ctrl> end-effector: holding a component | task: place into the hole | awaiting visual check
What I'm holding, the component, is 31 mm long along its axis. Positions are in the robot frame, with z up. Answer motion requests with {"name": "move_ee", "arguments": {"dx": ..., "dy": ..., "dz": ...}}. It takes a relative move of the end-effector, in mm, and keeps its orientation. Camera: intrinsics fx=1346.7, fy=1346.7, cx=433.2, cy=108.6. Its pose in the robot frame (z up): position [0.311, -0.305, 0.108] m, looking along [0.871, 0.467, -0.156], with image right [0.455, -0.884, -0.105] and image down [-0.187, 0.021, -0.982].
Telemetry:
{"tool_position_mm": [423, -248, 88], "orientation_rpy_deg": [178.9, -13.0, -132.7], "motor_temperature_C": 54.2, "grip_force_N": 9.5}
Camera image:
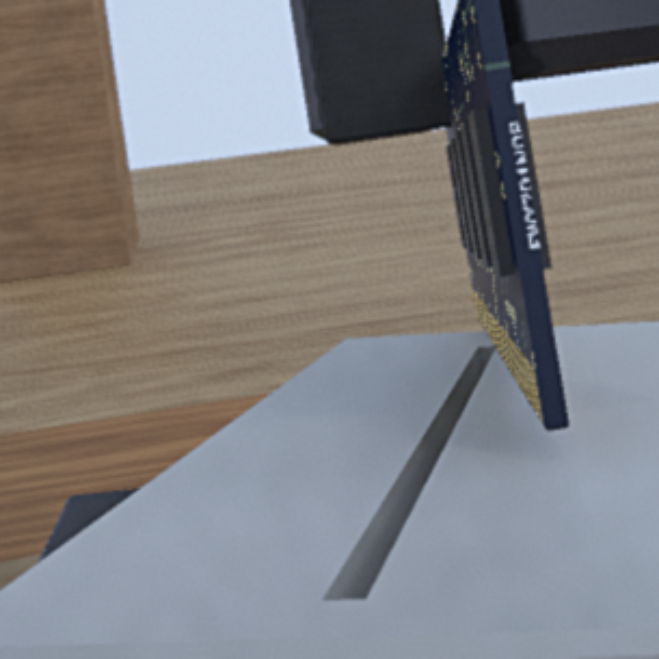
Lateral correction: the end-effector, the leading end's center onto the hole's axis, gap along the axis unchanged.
{"name": "move_ee", "arguments": {"dx": -24, "dy": -6, "dz": 5}}
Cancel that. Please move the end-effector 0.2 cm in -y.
{"name": "move_ee", "arguments": {"dx": 0, "dy": -2, "dz": 0}}
